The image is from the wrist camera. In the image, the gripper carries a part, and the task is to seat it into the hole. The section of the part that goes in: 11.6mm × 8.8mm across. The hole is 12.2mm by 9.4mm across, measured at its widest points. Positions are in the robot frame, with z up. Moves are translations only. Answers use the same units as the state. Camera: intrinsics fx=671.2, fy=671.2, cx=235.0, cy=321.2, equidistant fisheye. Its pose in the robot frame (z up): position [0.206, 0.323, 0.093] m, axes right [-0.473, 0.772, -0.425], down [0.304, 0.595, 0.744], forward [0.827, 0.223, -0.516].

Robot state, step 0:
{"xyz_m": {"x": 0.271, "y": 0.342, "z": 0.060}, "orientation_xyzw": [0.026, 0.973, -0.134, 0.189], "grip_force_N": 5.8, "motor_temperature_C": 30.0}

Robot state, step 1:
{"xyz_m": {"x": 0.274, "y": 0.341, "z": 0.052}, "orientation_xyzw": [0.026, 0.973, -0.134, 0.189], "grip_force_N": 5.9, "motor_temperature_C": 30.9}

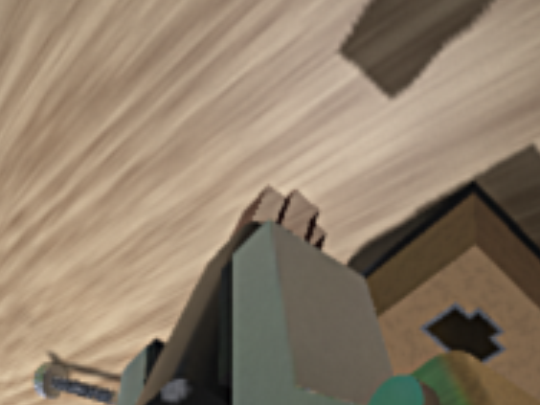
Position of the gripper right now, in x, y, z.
{"x": 0.274, "y": 0.341, "z": 0.052}
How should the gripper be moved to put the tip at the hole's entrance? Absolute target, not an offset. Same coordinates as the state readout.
{"x": 0.272, "y": 0.378, "z": 0.048}
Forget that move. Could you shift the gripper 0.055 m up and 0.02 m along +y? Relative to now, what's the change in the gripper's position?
{"x": 0.000, "y": 0.020, "z": 0.055}
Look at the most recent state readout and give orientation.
[0.026, 0.973, -0.134, 0.189]
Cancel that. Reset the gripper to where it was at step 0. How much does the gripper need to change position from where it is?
{"x": -0.003, "y": 0.001, "z": 0.008}
